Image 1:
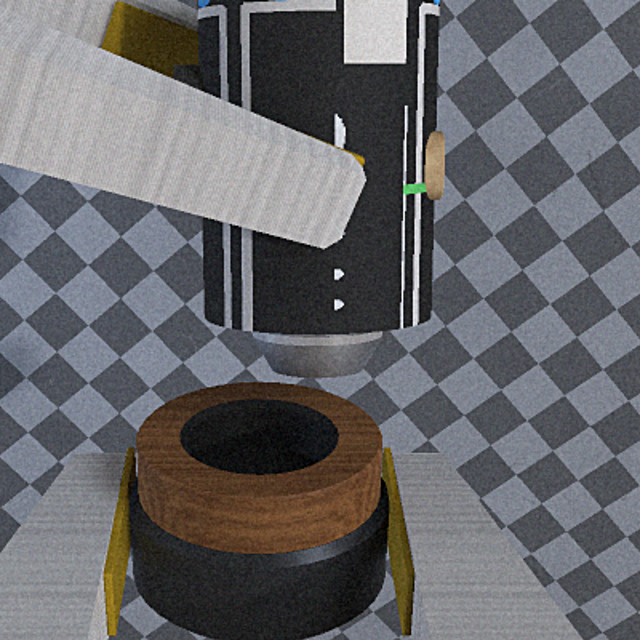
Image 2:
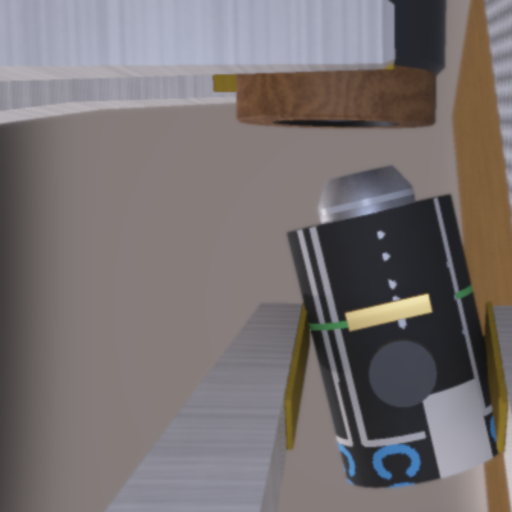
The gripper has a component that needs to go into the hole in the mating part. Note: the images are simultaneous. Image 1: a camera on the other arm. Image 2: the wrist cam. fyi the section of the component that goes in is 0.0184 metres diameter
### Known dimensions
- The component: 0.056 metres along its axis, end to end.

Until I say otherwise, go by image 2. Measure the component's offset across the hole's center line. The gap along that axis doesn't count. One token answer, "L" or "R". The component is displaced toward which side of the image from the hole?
R
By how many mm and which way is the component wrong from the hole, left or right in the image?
4 mm right
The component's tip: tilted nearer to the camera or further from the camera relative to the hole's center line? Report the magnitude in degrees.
further, 1°
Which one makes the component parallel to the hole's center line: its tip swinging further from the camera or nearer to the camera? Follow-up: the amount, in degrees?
nearer, 1°
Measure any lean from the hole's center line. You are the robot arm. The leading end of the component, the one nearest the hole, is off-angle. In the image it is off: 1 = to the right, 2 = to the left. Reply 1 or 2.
2
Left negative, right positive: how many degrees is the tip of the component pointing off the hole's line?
-14°
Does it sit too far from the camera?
Yes.
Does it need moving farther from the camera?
No.
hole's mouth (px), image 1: (259, 434)
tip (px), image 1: (317, 368)
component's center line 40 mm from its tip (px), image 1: (317, 76)
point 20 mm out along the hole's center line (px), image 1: (259, 305)
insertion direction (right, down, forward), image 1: [0.00, 0.87, 0.49]
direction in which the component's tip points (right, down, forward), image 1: [0.01, 0.96, 0.27]
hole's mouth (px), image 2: (336, 123)
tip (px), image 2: (359, 173)
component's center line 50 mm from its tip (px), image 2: (419, 426)
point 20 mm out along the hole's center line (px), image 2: (336, 235)
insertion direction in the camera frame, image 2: [0.01, -0.99, -0.12]
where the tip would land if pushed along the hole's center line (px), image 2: (359, 126)
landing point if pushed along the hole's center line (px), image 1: (316, 422)
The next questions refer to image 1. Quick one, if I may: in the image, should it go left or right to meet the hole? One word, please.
left
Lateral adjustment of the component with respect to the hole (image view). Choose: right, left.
Left
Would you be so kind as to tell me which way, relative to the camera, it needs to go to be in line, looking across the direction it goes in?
Toward the camera
